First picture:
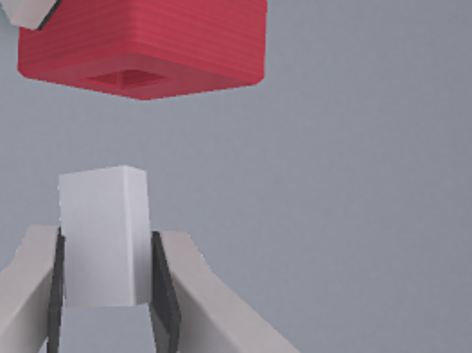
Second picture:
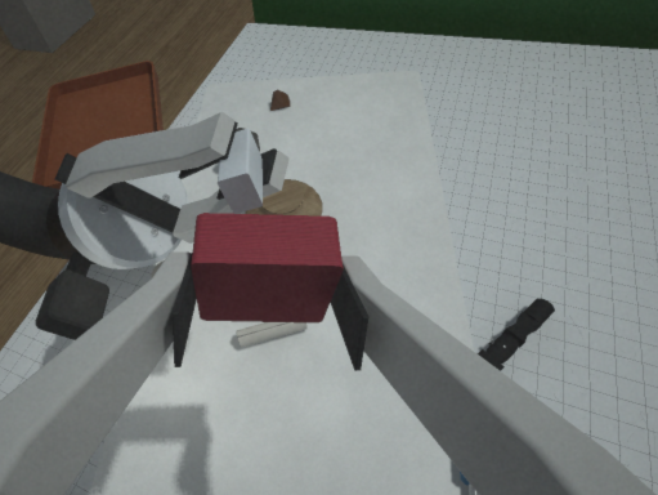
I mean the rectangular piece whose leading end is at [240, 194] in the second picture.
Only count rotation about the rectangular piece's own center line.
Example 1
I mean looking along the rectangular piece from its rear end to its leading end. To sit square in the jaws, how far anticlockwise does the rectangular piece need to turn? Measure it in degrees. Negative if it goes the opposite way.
-29

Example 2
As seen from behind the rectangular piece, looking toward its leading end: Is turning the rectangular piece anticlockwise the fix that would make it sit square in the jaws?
No
